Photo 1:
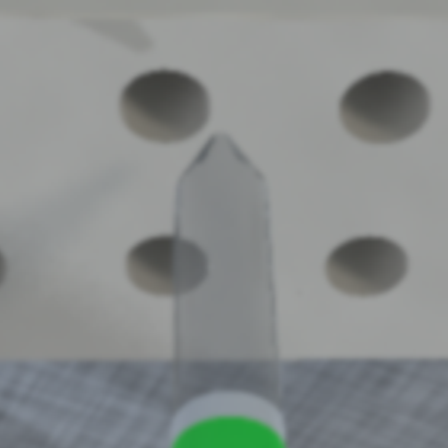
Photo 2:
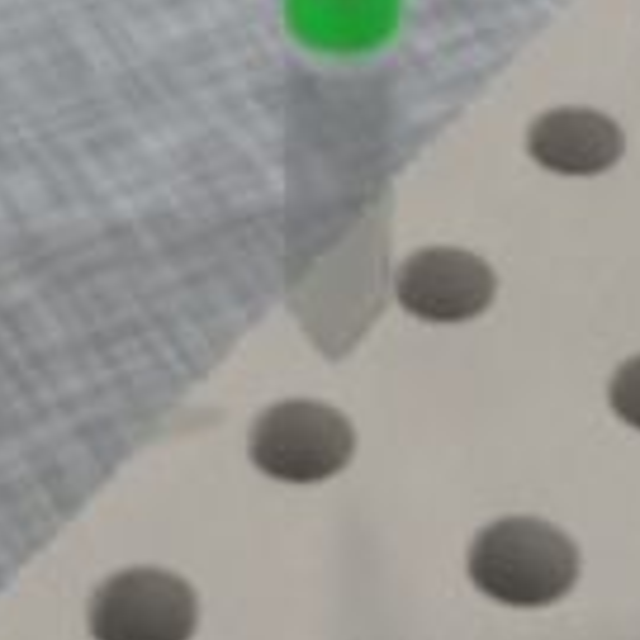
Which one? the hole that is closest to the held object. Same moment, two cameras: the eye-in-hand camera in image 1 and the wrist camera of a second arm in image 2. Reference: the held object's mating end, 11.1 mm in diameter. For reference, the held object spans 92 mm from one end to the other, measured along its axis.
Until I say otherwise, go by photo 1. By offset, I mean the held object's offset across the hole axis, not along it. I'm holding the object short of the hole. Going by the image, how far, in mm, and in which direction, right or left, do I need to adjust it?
7.0 mm, left

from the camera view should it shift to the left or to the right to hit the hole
to the left

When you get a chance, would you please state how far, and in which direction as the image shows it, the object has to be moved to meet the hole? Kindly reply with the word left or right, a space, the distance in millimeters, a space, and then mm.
left 7.0 mm
